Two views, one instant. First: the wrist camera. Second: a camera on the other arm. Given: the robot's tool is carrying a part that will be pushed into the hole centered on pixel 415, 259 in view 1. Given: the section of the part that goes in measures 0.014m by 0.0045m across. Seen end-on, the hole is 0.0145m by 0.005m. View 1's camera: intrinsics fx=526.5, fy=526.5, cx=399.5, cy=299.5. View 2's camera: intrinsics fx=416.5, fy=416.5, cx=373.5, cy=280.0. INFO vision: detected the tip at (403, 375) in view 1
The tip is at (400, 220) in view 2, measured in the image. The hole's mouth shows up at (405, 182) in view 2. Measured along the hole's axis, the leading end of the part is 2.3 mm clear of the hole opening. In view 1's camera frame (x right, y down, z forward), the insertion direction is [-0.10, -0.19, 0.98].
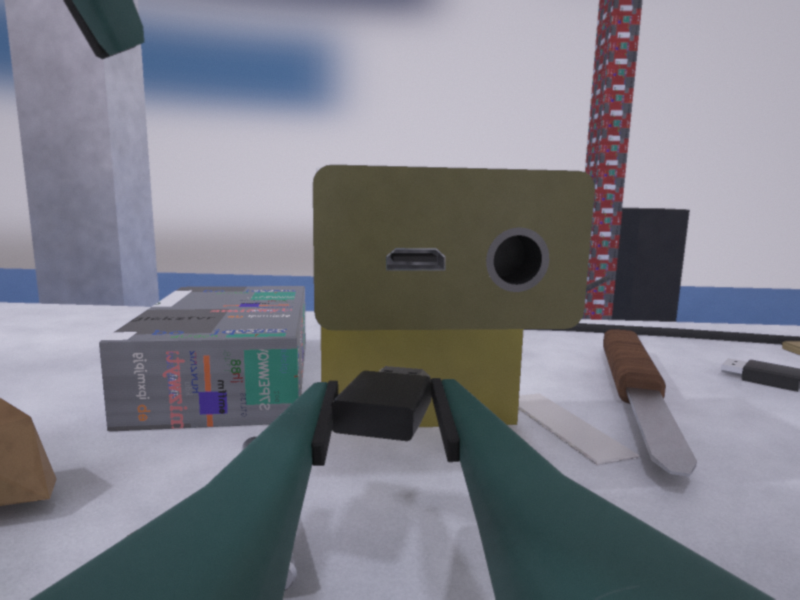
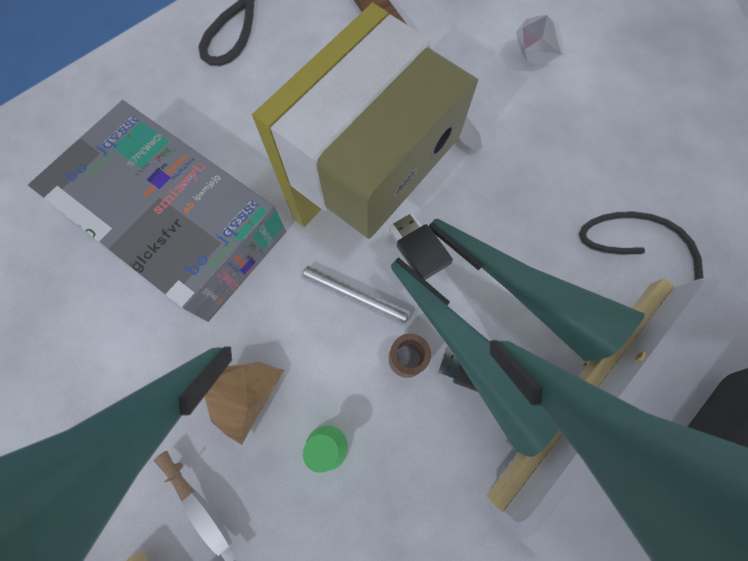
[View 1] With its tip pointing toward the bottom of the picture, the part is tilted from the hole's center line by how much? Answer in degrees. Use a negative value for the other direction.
2

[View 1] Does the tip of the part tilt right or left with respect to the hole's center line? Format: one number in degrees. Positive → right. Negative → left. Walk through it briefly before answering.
Tip at (403, 375)
30 mm back along its center line: (372, 419)
If it were straight, that would be at (420, 425)
The difference has a component of 47.3 px left
At about 4.95 px/mm, that's 47.3 / 4.95 = 9.6 mm
Its back end leans asin(9.6 / 30) = 19° that way, so its tip points right
Answer: 19

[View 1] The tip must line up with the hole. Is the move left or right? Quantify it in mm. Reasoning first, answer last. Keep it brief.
Tip at (403, 375), hole at (415, 259)
Gap along the axis ≈ 2.3 mm
Pushed straight in, it lands at (402, 372)
Its miss has a component of 12.7 px left
Scale that way ≈ 3.89 px/mm
Offset = 12.7 / 3.89 = 3.3 mm
Answer: 3.3 mm right

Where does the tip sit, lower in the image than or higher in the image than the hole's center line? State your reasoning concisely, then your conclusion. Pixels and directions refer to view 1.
Tip at (403, 375), hole at (415, 259)
Gap along the axis ≈ 2.3 mm
Pushed straight in, it lands at (402, 372)
Its miss has a component of 113.0 px toward the bottom of the picture
Scale that way ≈ 3.81 px/mm
Offset = 113.0 / 3.81 = 29.7 mm
Answer: Lower
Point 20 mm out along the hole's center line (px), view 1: (428, 270)
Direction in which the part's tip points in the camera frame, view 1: [0.22, -0.15, 0.96]
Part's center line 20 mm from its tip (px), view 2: (424, 252)
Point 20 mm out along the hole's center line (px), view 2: (444, 209)
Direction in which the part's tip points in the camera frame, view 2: [-0.54, -0.80, 0.27]
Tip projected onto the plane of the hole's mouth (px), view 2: (397, 217)

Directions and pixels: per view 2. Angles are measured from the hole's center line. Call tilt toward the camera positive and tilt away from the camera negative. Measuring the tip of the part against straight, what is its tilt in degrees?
-10°
